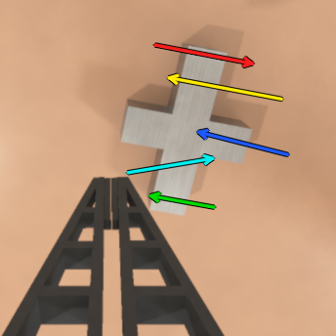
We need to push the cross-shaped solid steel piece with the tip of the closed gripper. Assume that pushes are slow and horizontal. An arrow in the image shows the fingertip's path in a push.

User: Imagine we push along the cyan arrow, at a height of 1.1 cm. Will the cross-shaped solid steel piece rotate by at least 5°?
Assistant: Yes
